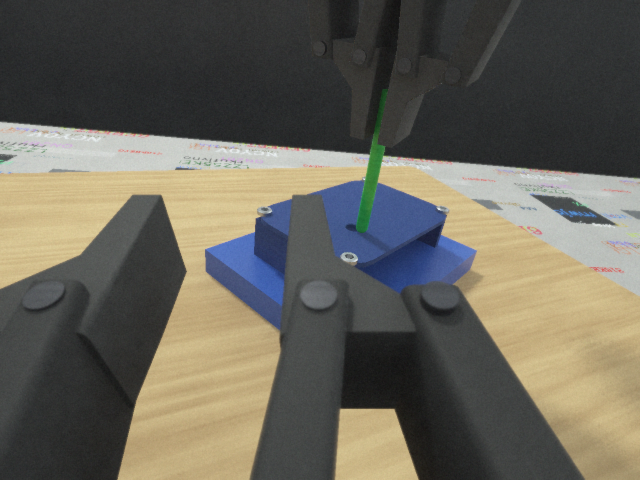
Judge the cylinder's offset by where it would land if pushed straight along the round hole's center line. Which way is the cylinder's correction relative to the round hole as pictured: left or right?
Left
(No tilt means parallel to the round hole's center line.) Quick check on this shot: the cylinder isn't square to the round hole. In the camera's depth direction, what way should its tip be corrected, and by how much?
Toward the camera, 4.9°
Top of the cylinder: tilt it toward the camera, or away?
Away
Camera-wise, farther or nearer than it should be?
Nearer
